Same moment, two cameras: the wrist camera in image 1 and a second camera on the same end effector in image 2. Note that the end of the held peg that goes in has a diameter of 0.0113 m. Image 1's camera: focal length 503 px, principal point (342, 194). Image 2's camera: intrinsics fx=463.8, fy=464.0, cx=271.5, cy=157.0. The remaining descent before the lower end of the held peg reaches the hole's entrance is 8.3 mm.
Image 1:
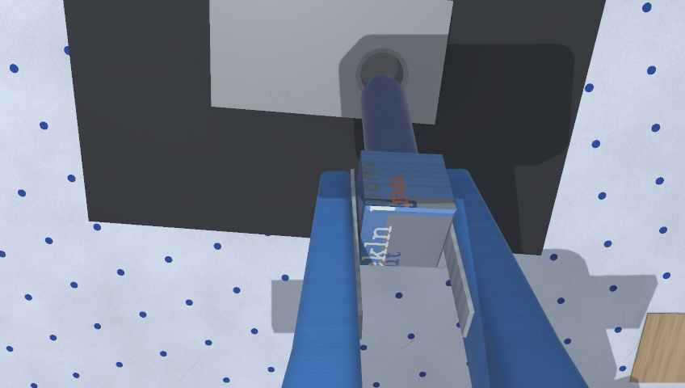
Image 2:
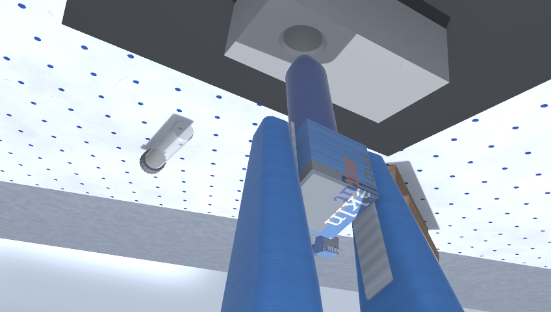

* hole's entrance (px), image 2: (302, 42)

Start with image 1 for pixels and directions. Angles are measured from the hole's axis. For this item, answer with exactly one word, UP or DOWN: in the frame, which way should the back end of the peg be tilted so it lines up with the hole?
UP

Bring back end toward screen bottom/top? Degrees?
Toward screen top, 22°
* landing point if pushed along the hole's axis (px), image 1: (379, 79)
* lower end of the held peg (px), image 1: (381, 84)
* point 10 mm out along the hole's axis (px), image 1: (384, 81)
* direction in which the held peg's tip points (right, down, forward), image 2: [-0.02, -0.69, 0.73]

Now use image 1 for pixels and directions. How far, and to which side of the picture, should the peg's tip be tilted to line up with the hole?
2° to the right

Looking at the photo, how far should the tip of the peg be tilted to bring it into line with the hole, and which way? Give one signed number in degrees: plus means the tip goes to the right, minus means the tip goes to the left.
2°
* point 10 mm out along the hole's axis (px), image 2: (299, 70)
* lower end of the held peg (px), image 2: (304, 64)
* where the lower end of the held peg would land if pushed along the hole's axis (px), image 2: (306, 41)
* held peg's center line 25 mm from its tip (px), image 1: (389, 144)

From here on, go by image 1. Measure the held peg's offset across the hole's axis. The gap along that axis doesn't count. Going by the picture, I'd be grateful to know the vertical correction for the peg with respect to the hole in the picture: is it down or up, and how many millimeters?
Up, 1 mm

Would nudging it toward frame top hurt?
No
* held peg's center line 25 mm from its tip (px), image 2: (311, 120)

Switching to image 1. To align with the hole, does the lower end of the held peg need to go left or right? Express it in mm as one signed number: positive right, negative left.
+1

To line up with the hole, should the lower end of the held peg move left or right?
right
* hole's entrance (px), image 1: (382, 75)
